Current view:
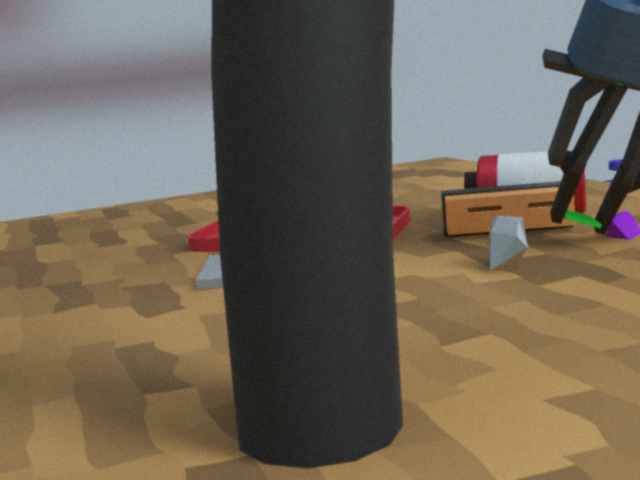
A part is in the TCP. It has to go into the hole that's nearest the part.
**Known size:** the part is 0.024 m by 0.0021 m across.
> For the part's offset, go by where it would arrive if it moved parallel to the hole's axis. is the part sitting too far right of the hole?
yes
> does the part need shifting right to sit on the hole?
no
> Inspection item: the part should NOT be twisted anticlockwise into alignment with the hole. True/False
False
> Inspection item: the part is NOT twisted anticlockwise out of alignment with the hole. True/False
True
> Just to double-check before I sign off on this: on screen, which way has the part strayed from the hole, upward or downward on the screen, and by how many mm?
Downward, 2 mm
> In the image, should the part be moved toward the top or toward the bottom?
Top
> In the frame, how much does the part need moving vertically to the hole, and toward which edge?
2 mm, toward the top edge
